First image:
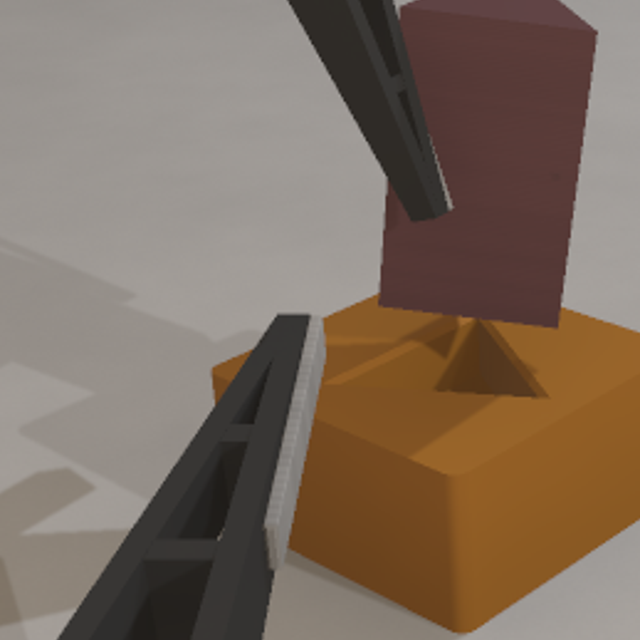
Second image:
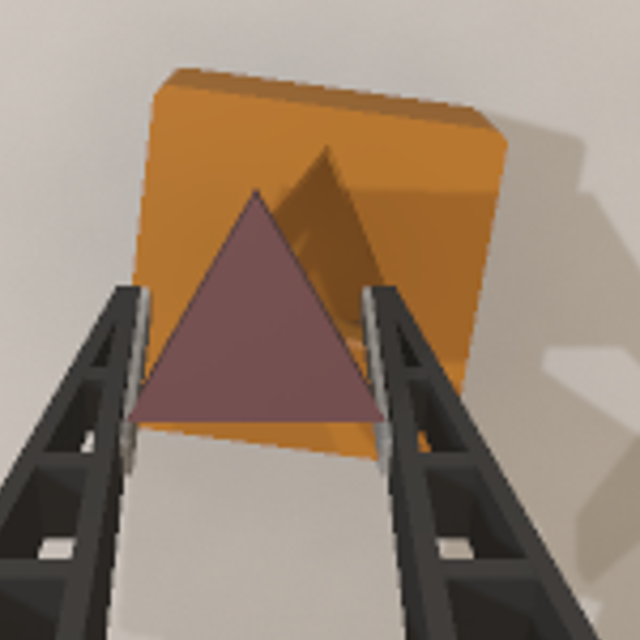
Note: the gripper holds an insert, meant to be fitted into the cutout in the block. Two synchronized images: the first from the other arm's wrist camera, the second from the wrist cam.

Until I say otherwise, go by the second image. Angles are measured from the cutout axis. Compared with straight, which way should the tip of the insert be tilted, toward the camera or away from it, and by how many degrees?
Toward the camera, 10°

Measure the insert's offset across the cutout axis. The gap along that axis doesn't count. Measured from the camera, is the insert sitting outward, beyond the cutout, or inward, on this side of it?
Outward

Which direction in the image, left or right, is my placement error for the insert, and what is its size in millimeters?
Left, 7.9 mm

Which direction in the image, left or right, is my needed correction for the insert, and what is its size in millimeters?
Right, 7.9 mm

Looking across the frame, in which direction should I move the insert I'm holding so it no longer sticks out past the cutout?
To the right.

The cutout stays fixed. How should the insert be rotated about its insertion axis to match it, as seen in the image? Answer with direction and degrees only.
clockwise 8 degrees

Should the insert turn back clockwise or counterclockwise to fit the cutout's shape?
clockwise

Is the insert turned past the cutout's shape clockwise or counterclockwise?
counterclockwise
